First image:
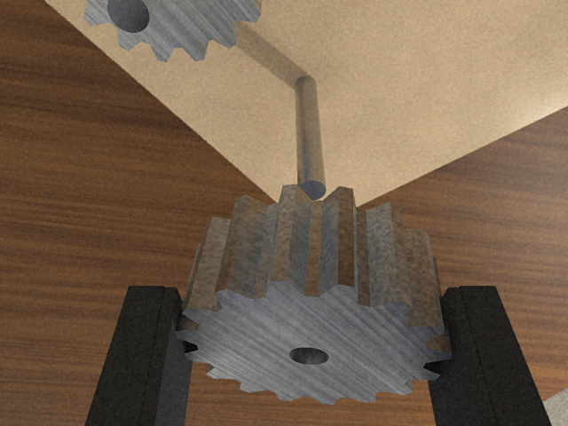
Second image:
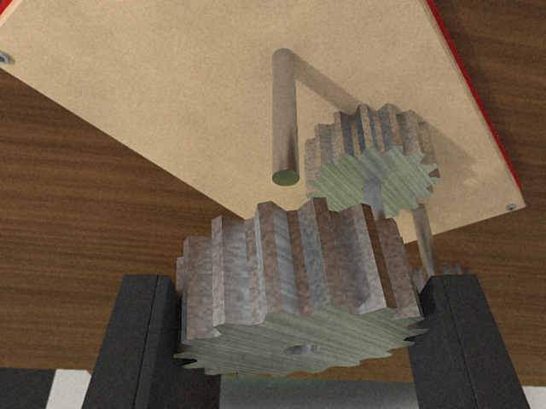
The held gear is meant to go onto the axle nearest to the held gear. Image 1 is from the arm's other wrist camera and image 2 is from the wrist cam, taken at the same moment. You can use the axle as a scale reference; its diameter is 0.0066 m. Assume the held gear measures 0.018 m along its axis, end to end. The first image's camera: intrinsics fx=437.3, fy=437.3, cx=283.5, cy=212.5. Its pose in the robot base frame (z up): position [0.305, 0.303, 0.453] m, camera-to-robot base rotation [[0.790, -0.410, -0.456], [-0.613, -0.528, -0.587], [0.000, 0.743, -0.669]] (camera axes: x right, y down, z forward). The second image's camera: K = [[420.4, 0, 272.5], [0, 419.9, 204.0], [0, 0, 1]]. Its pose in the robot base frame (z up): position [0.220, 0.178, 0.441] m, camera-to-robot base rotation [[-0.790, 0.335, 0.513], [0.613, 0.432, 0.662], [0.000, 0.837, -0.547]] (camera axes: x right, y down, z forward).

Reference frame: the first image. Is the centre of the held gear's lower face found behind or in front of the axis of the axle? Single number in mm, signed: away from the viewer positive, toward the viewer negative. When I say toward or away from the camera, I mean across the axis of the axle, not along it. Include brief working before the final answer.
The first image: leading end at (313, 267), axle at (311, 190)
The second image: leading end at (290, 259), axle at (285, 178)
Let g be the gap along the axis, d the offset away from the first image's camera, and s the offset to the right in the first image
s ≈ -0.5 mm
In the first image it looks 15.1 mm out along the axis: 0.71 g + 0.7 d = 15.1
In the second image it looks 16.9 mm out along the axis: 0.8 g - 0.6 d + 0.03 s = 16.9
Solving: g = 21.2 mm, d = 0.1 mm
=> +0.1
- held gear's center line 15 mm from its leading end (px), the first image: (309, 338)
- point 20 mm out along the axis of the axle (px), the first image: (316, 261)
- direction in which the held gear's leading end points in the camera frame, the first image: [0.09, -0.74, 0.67]
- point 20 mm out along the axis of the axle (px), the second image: (287, 254)
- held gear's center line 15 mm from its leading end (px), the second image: (299, 331)
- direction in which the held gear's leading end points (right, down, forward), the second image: [-0.09, -0.83, 0.54]
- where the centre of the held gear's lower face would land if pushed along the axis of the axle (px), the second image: (288, 177)
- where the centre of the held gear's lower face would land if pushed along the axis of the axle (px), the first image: (309, 191)
